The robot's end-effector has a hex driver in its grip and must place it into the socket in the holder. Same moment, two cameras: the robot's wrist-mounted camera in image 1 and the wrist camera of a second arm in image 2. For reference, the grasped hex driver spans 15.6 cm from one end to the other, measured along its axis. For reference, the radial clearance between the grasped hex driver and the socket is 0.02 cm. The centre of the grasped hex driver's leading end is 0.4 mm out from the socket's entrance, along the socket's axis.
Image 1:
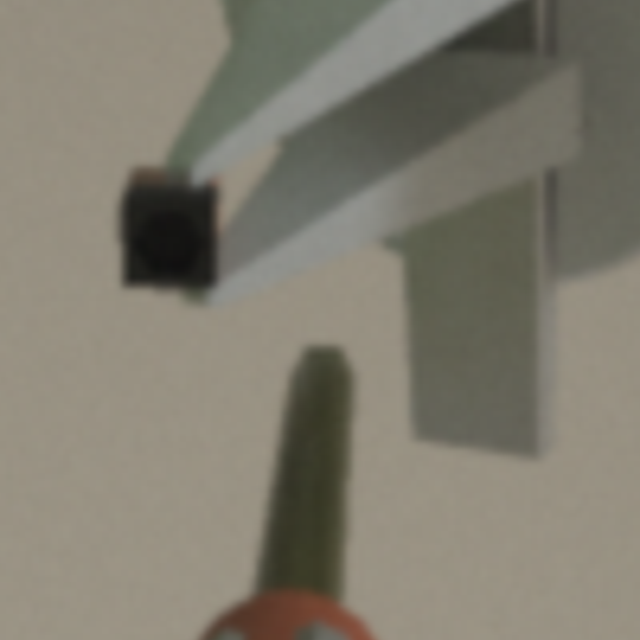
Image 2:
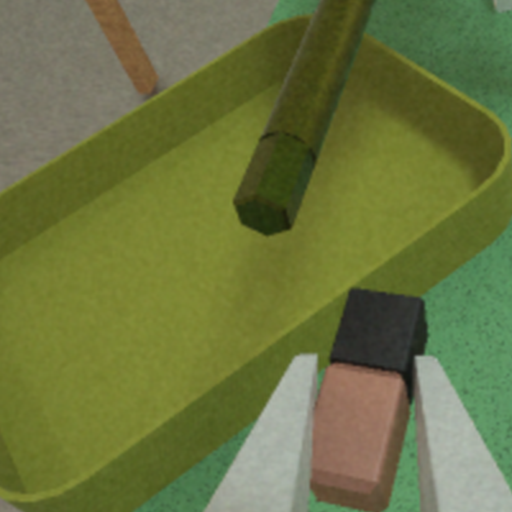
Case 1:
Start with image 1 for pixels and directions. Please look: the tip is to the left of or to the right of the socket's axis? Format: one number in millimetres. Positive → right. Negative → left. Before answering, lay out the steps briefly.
Tip at [322, 374], socket at [168, 243]
Gap along the axis ≈ 0.4 mm
Pushed straight in, it lands at [322, 373]
Its miss has a component of 155.3 px right
Scale that way ≈ 9.29 px/mm
Offset = 155.3 / 9.29 = 16.7 mm
So: +16.7

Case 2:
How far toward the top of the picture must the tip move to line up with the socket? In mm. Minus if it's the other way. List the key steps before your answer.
Tip at [322, 374], socket at [168, 243]
Gap along the axis ≈ 0.4 mm
Pushed straight in, it lands at [322, 373]
Its miss has a component of 129.0 px toward the bottom of the picture
Scale that way ≈ 9.66 px/mm
Offset = 129.0 / 9.66 = 13.4 mm
So: +13.4

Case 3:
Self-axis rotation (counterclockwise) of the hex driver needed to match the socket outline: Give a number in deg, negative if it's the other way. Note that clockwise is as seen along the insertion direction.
-1

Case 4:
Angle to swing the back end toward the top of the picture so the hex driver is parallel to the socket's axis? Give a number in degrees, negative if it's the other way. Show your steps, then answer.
Tip at [322, 374]
50 mm back along its center line: [306, 521]
If it were straight, that would be at [346, 510]
The difference has a component of 11.9 px toward the bottom of the picture
At about 11.41 px/mm, that's 11.9 / 11.41 = 1.0 mm
Its back end leans asin(1.0 / 50) = 1° that way, so its tip points toward the top of the picture
So: +1

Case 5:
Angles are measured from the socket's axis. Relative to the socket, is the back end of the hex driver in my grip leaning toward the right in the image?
No

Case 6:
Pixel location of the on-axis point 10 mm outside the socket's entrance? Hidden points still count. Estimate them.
[165, 260]

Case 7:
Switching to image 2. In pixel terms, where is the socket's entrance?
[390, 313]

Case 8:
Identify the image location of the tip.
[261, 218]

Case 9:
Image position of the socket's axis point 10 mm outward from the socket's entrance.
[407, 249]

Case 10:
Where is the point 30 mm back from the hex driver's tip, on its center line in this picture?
[329, 47]

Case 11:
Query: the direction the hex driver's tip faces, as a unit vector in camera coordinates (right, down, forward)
[-0.24, 0.82, -0.52]

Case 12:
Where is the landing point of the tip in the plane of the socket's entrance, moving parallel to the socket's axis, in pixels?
[260, 221]
